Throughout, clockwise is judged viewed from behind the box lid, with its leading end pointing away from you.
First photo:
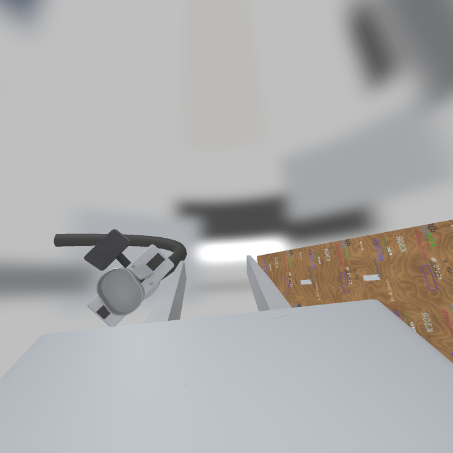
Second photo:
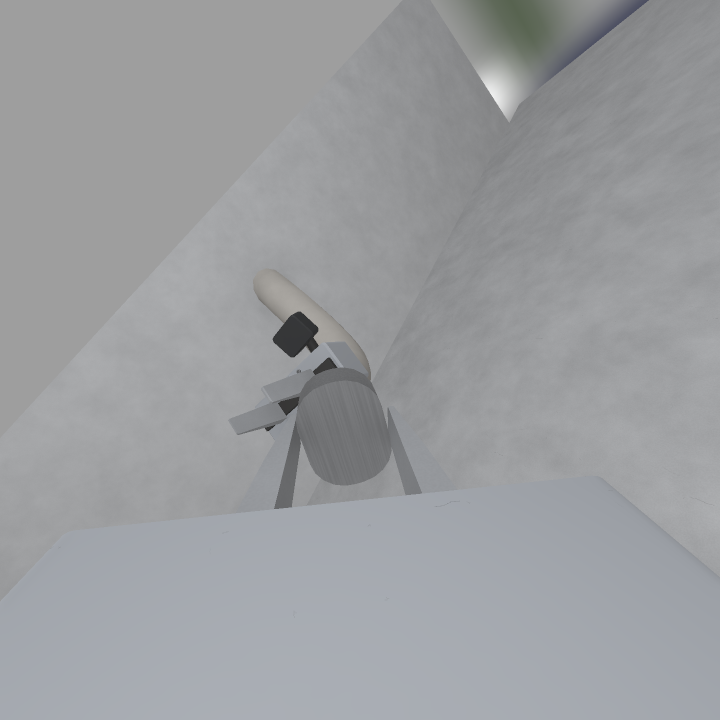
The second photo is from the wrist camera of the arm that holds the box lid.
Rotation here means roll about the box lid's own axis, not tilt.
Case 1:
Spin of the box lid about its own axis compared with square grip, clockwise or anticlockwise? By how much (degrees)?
Anticlockwise, 12.1 degrees
